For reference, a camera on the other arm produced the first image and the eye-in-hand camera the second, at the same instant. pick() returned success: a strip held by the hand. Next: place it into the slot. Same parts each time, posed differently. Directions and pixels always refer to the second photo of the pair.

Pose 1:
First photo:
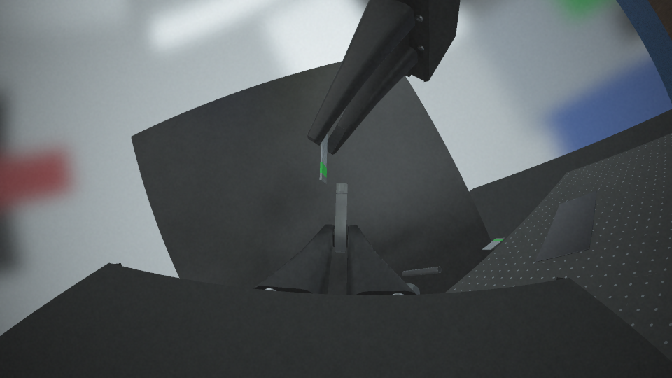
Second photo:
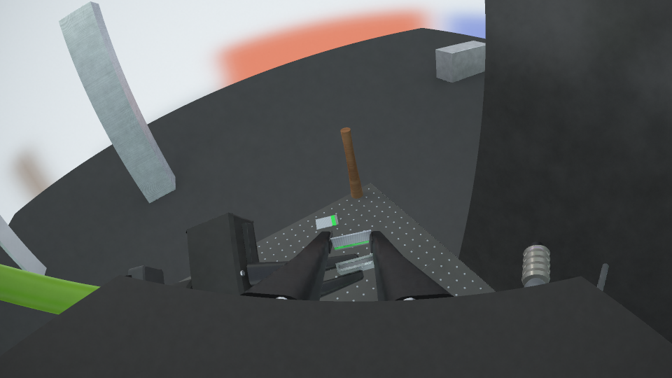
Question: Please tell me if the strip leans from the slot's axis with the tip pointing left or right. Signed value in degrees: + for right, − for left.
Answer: -2
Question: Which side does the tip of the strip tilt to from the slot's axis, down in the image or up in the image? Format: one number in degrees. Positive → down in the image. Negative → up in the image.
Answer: 0
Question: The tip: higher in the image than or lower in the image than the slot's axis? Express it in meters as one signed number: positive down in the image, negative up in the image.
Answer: -0.0109
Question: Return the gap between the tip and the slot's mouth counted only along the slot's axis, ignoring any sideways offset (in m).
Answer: 0.0014 m

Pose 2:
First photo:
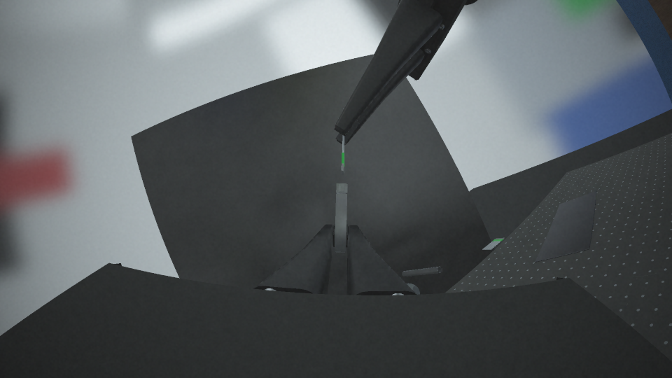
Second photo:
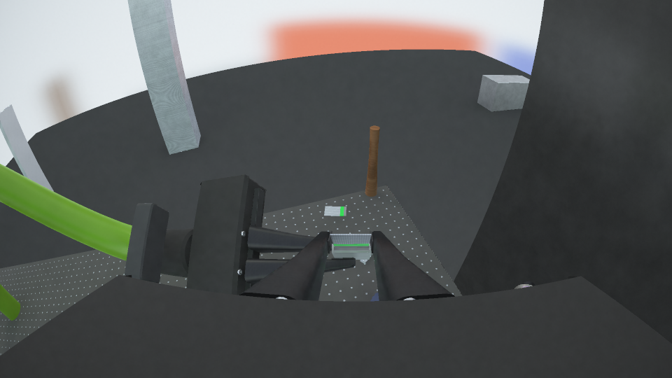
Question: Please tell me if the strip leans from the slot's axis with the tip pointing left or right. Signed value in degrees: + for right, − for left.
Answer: 0
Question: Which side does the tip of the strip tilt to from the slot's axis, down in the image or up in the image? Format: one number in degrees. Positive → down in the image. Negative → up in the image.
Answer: 0
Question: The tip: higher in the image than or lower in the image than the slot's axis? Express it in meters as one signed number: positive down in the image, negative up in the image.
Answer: 0.0000
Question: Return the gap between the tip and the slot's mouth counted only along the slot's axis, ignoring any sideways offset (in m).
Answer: 0.0073 m

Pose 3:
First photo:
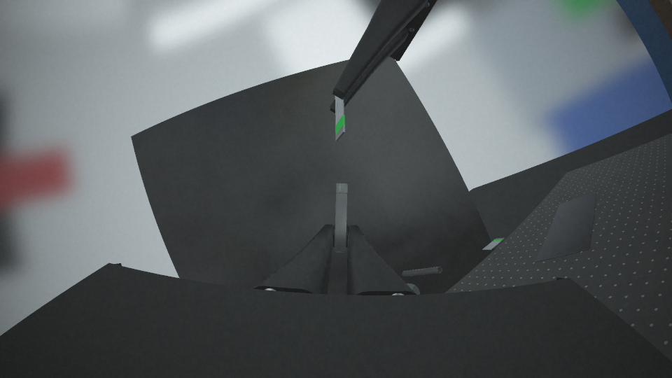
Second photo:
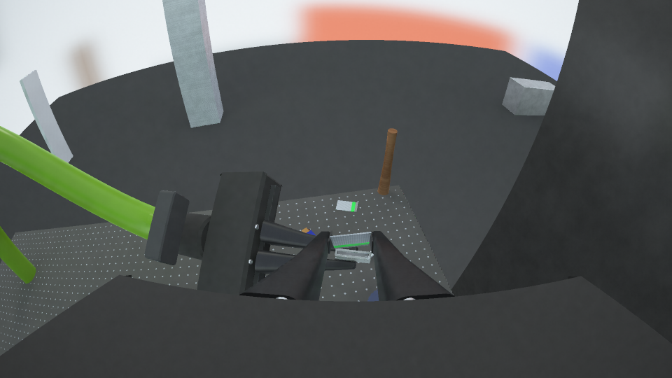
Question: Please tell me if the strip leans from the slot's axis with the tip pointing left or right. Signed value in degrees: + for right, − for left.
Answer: -1
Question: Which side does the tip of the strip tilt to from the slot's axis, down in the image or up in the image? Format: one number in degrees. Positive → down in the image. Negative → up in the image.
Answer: 3
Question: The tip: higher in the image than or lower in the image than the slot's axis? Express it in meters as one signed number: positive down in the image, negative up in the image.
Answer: -0.0021
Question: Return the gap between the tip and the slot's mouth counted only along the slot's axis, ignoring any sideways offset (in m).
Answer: 0.0288 m

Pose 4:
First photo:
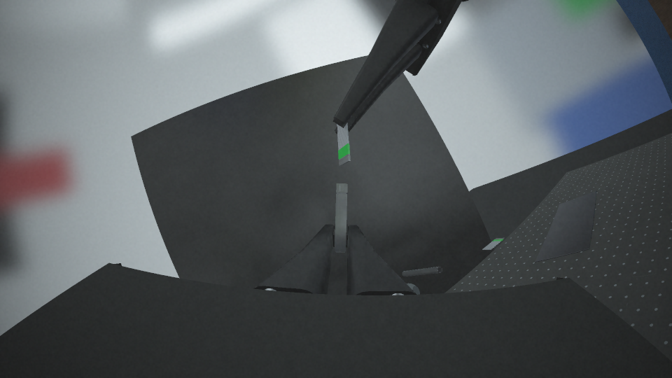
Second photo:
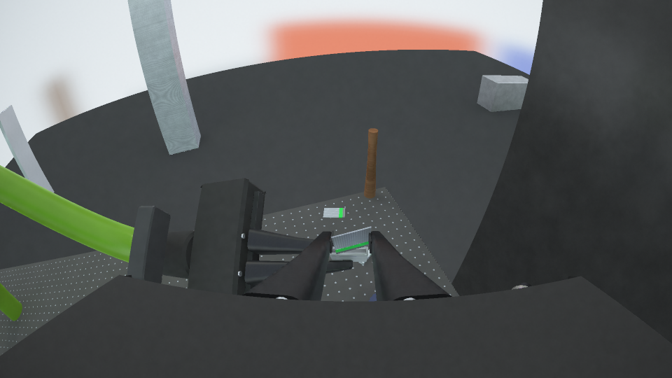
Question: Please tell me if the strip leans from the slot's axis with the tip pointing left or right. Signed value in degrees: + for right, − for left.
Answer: 1
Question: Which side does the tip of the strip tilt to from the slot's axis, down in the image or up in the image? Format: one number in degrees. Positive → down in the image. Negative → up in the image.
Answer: 5
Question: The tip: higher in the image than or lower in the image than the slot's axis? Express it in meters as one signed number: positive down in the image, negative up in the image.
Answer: 0.0009
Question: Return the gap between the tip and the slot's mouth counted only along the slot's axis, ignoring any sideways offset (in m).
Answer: 0.0131 m

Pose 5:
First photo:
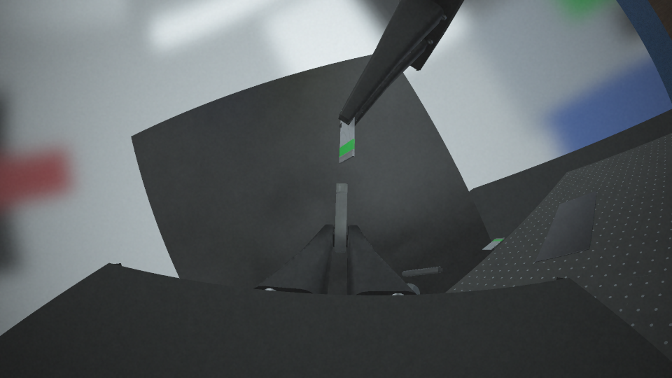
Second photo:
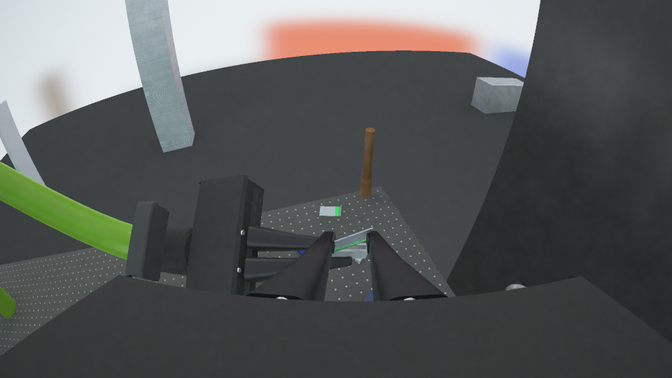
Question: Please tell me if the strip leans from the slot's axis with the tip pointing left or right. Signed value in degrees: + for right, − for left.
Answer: -4
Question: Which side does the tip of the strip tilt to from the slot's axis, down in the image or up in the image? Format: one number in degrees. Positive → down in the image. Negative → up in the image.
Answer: 0
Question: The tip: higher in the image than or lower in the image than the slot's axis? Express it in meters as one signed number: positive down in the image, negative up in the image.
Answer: 0.0020
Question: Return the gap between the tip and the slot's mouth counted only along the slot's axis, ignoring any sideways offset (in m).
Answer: 0.0149 m
